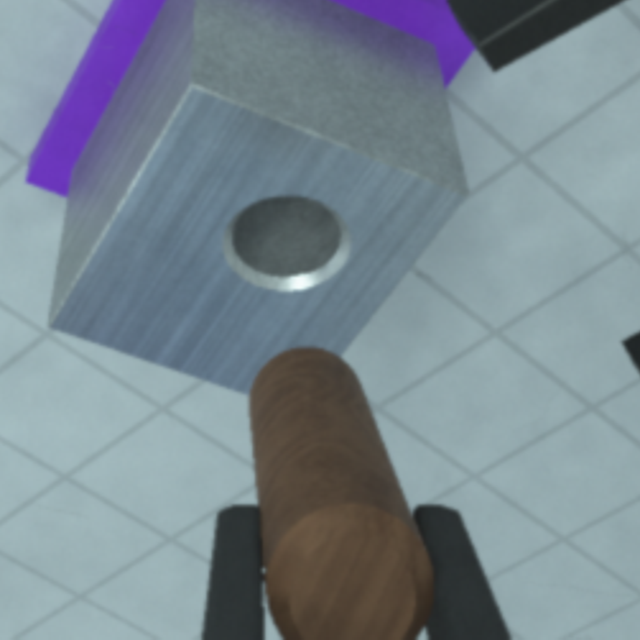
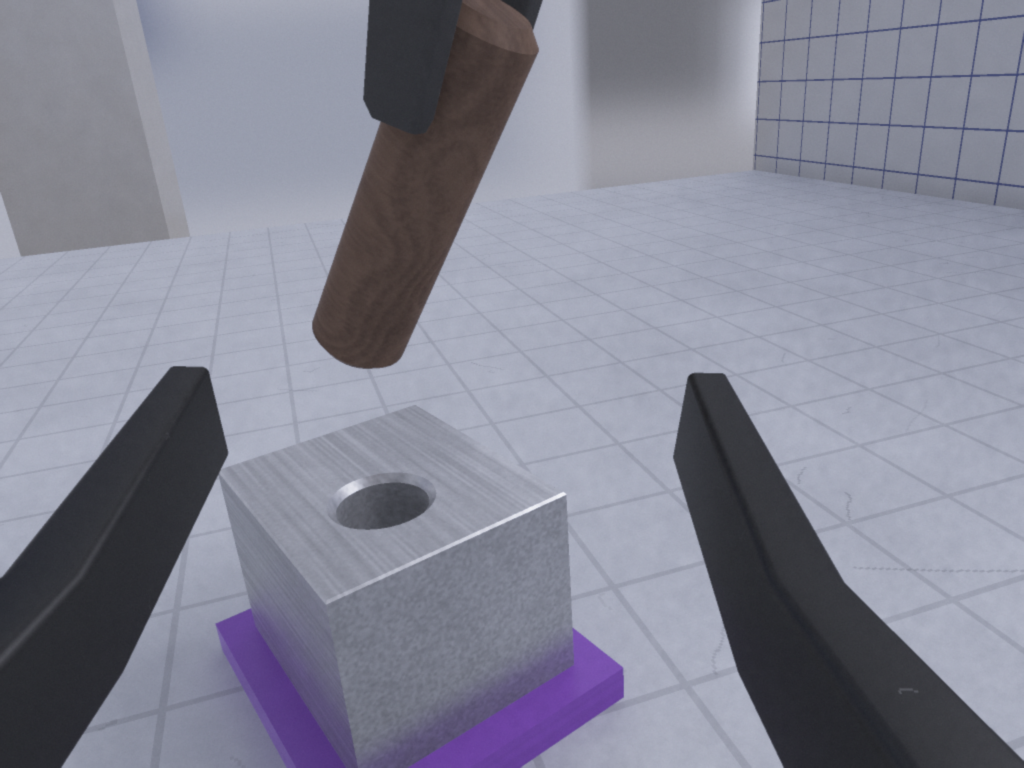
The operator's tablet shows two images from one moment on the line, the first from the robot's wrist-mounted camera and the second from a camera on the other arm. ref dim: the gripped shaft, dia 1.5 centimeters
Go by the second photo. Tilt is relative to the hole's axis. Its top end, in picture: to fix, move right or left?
left
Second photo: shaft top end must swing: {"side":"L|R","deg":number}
{"side":"L","deg":23.2}
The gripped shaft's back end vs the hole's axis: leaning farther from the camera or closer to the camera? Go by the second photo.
Closer
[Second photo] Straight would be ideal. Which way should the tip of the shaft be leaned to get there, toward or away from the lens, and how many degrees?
Toward the lens, 23.4°
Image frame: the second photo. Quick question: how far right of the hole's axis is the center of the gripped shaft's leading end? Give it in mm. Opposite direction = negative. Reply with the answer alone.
-0.4
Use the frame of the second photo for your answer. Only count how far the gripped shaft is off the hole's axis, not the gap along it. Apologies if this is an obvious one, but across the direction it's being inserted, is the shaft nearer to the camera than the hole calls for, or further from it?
nearer
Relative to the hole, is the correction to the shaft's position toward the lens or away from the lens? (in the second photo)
Away from the lens
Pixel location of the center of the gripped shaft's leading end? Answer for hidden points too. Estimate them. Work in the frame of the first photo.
[305, 399]
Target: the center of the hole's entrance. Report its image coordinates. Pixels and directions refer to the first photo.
[286, 244]
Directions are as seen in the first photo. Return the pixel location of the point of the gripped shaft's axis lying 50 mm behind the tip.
[347, 575]
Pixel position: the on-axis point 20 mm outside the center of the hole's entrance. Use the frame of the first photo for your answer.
[292, 347]
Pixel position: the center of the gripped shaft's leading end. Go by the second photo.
[355, 345]
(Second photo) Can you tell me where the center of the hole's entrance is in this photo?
[381, 499]
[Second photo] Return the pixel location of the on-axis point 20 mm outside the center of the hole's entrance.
[365, 395]
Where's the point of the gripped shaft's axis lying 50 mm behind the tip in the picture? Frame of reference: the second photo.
[474, 42]
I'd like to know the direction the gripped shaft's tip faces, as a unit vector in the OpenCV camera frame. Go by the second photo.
[-0.41, 0.71, 0.57]
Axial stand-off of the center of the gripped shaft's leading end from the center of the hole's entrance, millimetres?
29.4 mm
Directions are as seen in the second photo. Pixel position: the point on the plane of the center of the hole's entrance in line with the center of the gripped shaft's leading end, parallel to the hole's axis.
[379, 503]
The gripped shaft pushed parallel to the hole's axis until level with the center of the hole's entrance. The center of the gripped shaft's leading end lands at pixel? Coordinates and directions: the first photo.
[295, 241]
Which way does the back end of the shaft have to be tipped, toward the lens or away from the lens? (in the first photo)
Away from the lens
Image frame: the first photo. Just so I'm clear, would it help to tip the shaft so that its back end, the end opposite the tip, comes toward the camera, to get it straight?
No
